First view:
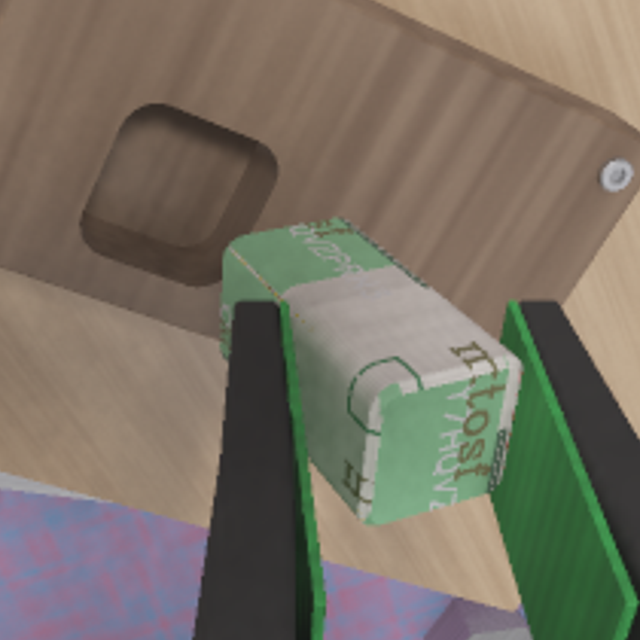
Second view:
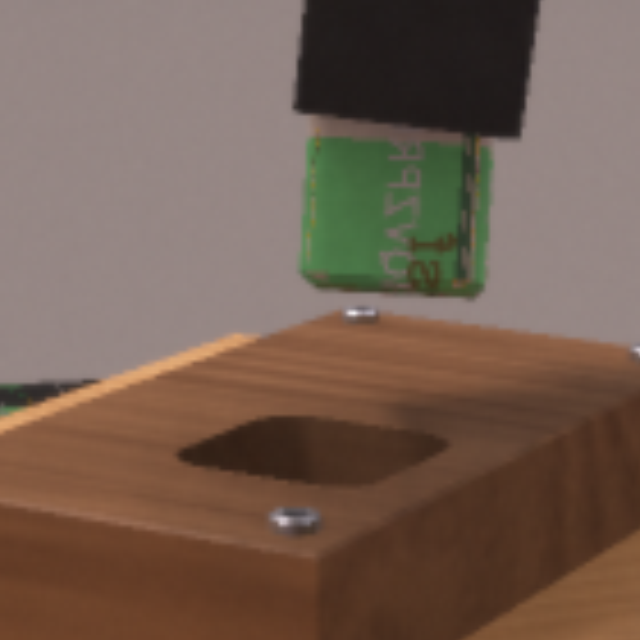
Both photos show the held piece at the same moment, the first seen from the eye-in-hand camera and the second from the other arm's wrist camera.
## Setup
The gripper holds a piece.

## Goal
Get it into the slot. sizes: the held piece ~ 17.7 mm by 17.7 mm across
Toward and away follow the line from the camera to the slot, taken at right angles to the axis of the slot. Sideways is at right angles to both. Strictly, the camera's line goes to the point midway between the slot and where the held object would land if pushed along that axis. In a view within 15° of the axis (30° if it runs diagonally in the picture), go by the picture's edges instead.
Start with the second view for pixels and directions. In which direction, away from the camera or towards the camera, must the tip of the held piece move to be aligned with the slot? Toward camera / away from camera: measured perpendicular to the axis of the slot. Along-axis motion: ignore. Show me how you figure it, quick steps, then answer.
The second view: tip at (393,290), slot at (314,449)
The first view: tip at (283,288), slot at (179,199)
Let g be the gap along the axis, d the offset away from the second view's camera, and s the offset to the right in the second view
s ≈ 7.5 mm
In the second view it looks 15.8 mm out along the axis: 0.97 g + 0.26 d = 15.8
In the first view it looks 8.2 mm across the axis (right is positive): 0.97 d - 0.25 s = 8.2
Solving: g = 13.5 mm, d = 10.4 mm
Answer: towards
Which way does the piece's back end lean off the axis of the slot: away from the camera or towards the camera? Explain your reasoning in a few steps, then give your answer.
If it were straight, the piece would be seen about 79° from end-on
It's seen about 93° from end-on
Its back end leans 93 - 79 = 14° away from the camera, so its tip points towards the camera
Answer: away
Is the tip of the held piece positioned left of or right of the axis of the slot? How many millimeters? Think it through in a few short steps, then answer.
Tip at (393,290), slot at (314,449)
Gap along the axis ≈ 13.6 mm
Pushed straight in, it lands at (391,423)
Its miss has a component of 76.6 px right
Scale that way ≈ 10.18 px/mm
Offset = 76.6 / 10.18 = 7.5 mm
Answer: right, 7.5 mm
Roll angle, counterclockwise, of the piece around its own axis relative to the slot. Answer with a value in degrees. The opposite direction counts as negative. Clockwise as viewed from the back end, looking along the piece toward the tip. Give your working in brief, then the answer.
Across its tip, its midline runs from (313,286) to (474,295)
Matched to the slot, that would run from (323,288) to (465,293)
So it's rolled about 25° counterclockwise
Answer: 25
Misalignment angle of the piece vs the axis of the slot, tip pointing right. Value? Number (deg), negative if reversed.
-3
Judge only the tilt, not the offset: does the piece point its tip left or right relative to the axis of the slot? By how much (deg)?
left, 3°
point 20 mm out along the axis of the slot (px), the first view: (205,268)
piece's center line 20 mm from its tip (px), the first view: (366,370)
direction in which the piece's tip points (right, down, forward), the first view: [-0.39, -0.50, 0.78]
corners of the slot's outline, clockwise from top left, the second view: (156,459), (275,410), (467,439), (357,492)
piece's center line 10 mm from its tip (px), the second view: (399,190)
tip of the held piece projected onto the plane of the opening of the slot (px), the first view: (260,241)
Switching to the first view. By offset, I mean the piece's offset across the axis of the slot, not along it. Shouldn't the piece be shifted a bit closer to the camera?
Yes
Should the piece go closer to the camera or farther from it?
Closer
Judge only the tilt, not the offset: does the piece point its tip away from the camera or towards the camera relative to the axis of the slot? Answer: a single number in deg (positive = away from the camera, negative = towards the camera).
-7
